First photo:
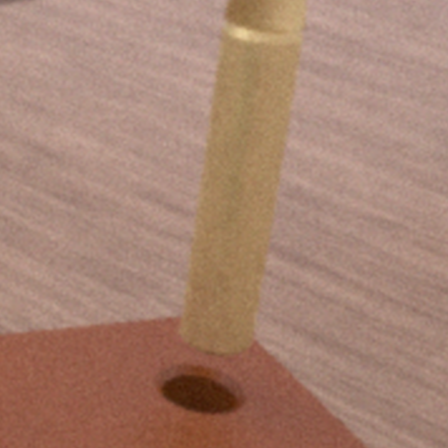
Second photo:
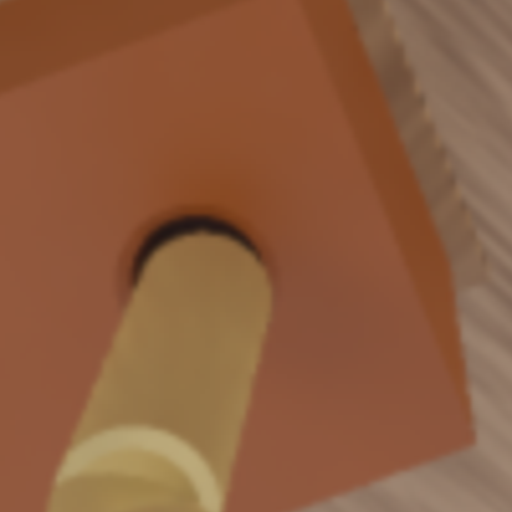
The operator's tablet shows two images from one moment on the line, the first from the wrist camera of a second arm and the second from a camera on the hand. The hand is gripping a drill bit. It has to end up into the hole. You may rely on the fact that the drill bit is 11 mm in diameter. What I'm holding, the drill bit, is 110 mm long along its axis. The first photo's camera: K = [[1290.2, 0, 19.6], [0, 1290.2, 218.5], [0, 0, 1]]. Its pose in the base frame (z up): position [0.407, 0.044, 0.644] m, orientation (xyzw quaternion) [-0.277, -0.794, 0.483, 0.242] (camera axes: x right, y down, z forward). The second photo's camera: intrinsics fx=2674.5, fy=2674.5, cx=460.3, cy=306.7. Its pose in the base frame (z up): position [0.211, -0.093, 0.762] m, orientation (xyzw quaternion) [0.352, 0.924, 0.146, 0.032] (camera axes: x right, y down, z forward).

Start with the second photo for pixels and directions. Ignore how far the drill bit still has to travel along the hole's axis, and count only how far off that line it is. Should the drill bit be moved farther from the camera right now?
Yes

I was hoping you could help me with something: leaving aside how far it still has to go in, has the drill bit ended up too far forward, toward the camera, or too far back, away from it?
forward

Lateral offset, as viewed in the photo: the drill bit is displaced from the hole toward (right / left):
Right

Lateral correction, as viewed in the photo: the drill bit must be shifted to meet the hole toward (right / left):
Left
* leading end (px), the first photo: (215, 341)
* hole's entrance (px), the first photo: (200, 388)
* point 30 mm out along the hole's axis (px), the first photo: (237, 210)
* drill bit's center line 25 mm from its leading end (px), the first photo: (238, 189)
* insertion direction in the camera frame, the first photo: [-0.12, 0.90, 0.42]
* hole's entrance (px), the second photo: (197, 283)
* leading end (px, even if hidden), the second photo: (205, 294)
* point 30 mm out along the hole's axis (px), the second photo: (177, 397)
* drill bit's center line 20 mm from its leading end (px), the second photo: (181, 370)
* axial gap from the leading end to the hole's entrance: 8 mm
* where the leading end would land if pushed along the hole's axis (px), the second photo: (210, 268)
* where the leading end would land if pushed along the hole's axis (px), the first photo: (206, 384)
